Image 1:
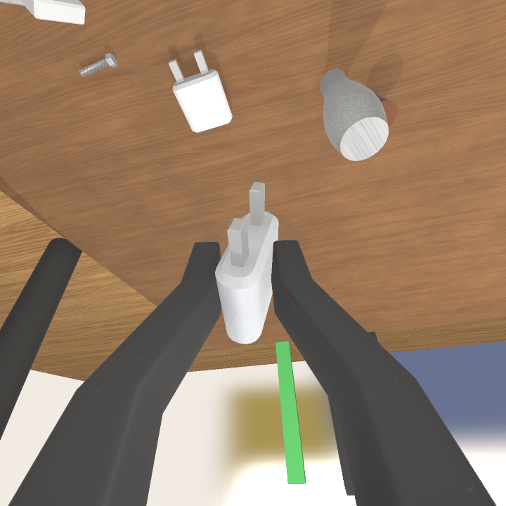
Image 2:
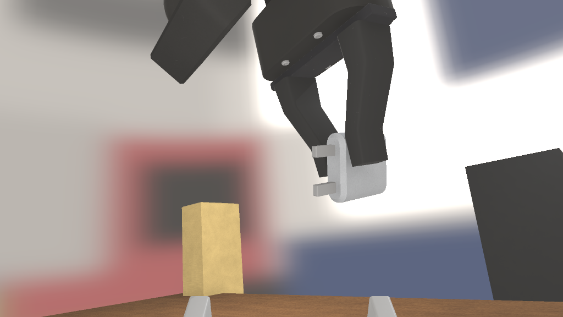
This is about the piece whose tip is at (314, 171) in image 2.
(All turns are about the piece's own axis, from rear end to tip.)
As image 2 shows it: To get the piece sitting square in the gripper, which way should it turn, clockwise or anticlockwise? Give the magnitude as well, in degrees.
anticlockwise, 18 degrees
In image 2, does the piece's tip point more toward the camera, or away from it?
toward
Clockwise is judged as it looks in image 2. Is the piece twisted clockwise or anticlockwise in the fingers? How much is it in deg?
clockwise, 18 degrees
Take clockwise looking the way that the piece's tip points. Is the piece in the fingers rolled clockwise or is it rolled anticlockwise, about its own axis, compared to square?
anticlockwise
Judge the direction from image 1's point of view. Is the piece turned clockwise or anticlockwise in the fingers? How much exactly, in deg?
clockwise, 18 degrees
